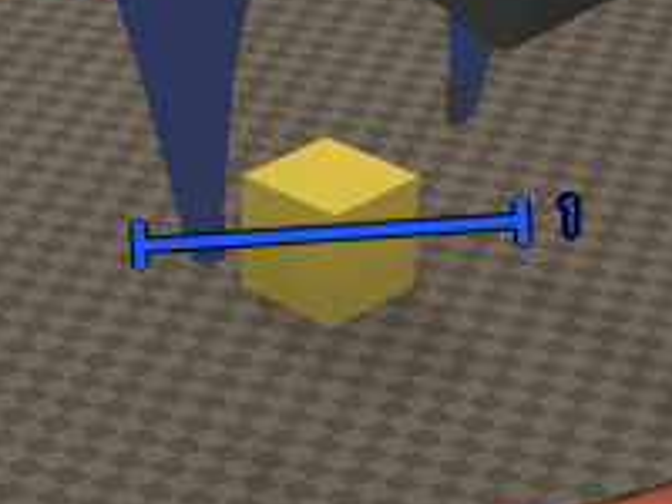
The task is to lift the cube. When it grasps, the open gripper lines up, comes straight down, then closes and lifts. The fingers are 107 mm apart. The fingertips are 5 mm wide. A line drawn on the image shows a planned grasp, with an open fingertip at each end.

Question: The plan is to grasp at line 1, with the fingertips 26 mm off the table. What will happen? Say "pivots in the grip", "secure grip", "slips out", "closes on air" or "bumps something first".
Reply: slips out
